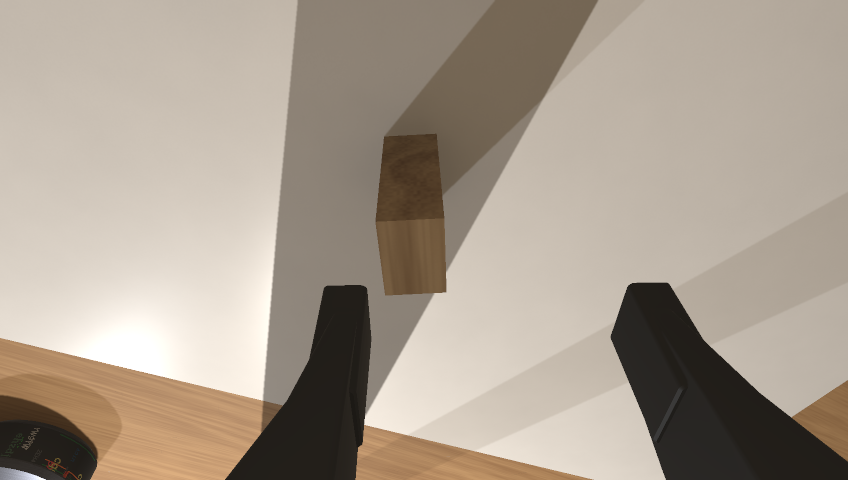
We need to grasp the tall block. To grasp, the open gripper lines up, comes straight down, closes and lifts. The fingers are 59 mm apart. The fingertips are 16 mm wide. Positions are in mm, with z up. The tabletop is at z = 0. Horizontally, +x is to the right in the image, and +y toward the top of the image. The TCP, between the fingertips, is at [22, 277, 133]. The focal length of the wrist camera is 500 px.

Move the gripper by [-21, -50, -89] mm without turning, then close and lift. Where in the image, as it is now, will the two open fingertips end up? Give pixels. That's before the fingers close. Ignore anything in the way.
[343, 248] and [477, 248]

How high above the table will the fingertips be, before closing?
43 mm

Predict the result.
It's held firmly, and lifts cleanly.
